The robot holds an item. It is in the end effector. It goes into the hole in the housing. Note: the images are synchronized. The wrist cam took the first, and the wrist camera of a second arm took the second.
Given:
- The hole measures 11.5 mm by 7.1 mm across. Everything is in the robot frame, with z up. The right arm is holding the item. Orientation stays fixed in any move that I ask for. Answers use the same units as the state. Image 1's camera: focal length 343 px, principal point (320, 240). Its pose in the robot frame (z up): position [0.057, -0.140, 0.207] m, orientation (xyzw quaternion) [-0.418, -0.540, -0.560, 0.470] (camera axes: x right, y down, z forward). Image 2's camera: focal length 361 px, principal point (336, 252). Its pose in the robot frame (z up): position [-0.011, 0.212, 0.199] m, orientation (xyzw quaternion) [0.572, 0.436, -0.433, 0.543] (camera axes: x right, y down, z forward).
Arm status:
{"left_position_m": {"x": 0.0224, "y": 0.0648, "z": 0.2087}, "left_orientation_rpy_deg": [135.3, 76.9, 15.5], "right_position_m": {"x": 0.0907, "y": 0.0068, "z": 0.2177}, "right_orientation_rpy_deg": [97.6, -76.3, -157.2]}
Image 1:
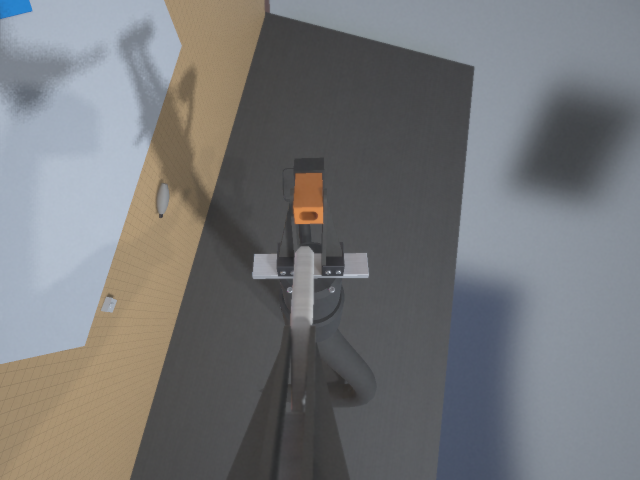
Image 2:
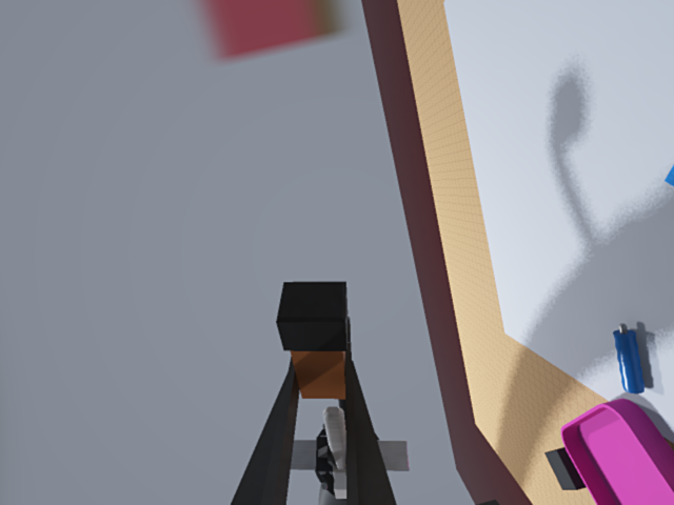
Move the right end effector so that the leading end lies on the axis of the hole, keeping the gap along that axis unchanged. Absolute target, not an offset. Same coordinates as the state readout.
{"x": 0.0917, "y": 0.0081, "z": 0.2195}
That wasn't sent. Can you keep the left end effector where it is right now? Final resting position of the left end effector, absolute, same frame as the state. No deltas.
{"x": 0.0224, "y": 0.0648, "z": 0.2087}
